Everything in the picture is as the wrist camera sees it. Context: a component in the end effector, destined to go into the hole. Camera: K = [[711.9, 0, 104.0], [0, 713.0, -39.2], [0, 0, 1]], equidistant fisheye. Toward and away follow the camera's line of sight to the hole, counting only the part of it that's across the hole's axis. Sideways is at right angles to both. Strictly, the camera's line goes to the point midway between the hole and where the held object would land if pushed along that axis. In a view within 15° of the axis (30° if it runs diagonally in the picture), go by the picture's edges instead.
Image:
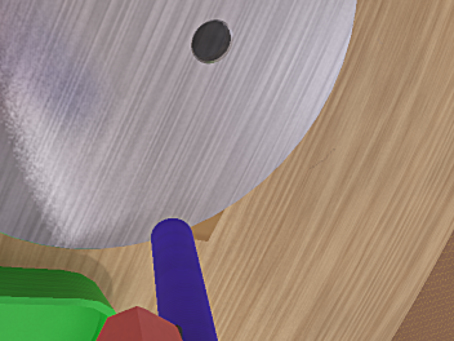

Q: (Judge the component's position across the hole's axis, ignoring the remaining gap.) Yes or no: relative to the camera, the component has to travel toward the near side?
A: Yes
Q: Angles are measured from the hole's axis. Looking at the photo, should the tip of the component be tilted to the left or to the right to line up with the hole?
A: To the left.
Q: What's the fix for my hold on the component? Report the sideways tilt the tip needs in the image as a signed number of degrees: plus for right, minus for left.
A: -6°
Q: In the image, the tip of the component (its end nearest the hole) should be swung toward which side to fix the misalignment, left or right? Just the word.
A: left
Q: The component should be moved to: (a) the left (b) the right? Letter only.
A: b
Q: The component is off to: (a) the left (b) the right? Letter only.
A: a
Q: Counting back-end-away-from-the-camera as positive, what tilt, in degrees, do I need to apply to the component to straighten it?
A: 21 degrees
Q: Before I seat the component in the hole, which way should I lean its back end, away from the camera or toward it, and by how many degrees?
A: Away from the camera, by 21 degrees.
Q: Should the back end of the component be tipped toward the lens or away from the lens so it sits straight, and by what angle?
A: Away from the lens, 21°
